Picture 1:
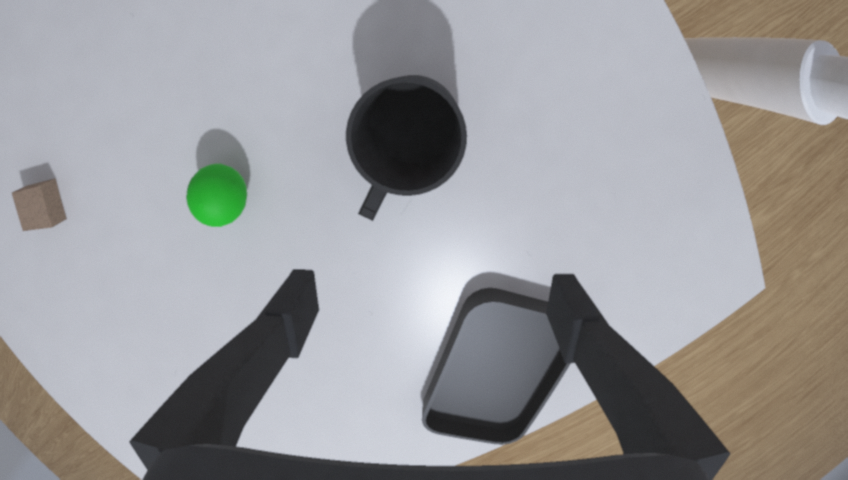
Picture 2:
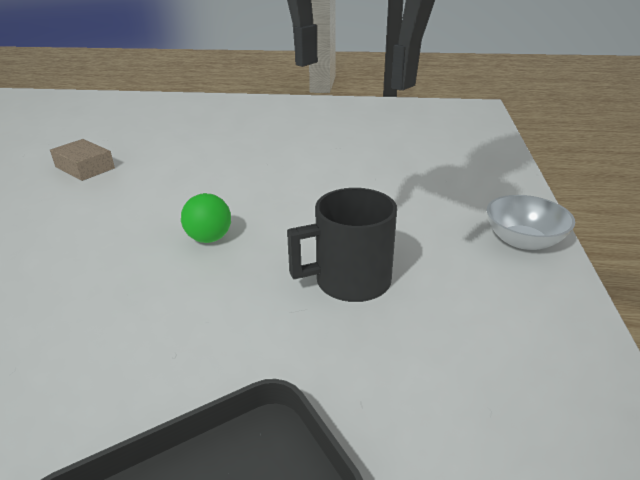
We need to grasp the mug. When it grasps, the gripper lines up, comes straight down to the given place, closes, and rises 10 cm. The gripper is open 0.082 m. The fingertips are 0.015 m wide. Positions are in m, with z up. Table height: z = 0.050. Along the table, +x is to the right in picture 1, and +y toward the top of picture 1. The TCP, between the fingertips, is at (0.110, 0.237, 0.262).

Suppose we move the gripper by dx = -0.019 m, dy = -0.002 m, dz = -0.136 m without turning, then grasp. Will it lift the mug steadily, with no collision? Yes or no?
No
